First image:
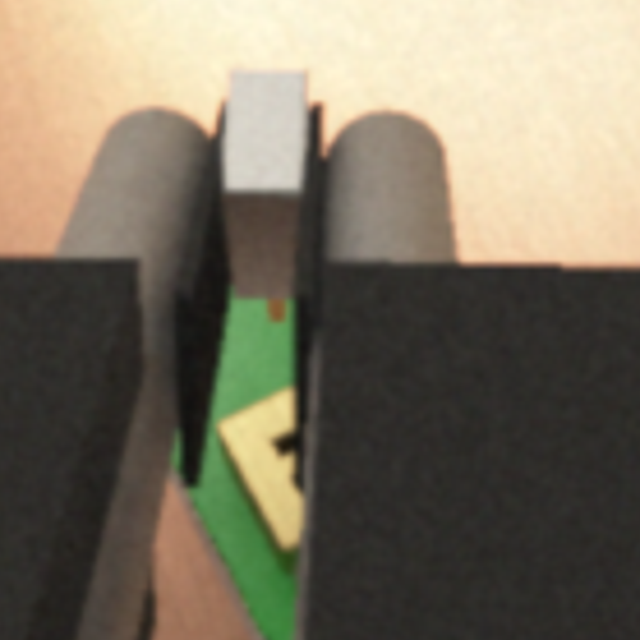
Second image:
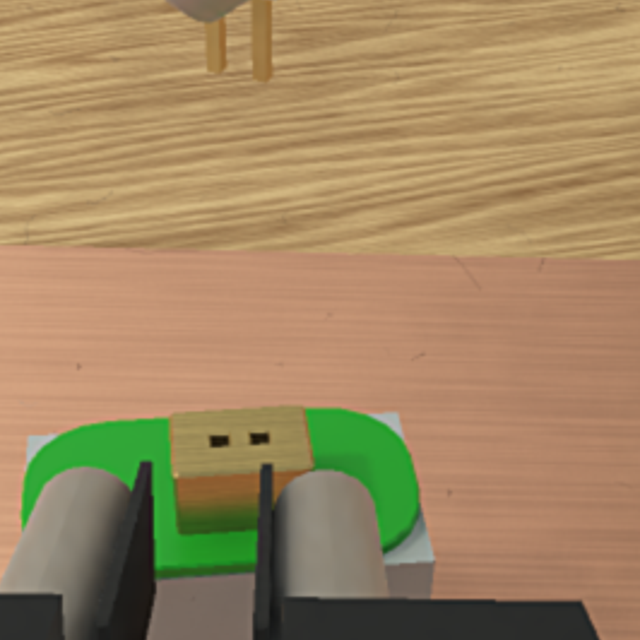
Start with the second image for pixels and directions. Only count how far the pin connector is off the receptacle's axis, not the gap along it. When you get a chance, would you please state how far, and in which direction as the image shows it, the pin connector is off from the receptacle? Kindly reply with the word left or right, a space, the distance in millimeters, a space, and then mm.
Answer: right 1 mm
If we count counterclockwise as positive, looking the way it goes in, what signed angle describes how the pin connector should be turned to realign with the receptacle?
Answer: 30°
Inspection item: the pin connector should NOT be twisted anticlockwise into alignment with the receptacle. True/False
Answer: False
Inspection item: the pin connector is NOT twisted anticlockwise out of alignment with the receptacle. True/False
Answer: True
